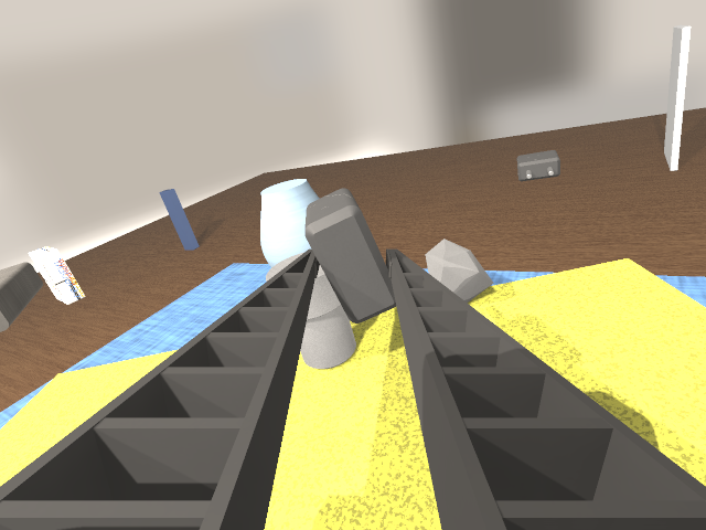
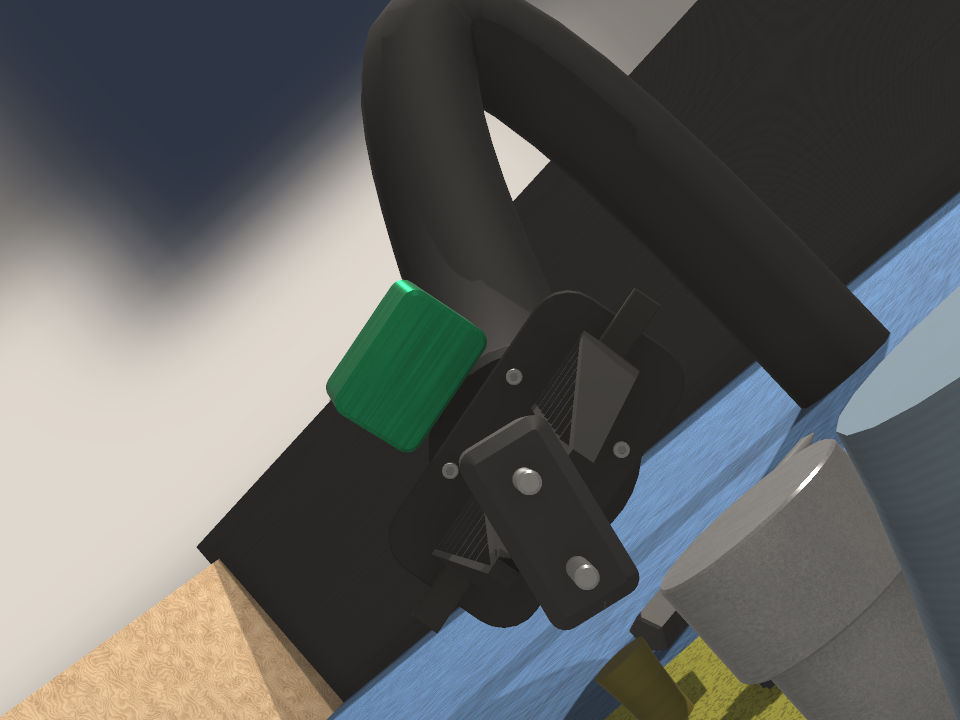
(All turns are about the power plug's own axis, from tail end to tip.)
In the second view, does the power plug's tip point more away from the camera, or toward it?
Toward

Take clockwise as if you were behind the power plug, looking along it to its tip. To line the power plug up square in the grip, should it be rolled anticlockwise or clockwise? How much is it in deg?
Clockwise, 25°

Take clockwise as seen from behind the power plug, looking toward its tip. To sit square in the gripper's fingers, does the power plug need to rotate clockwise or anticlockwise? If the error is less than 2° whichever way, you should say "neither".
Clockwise
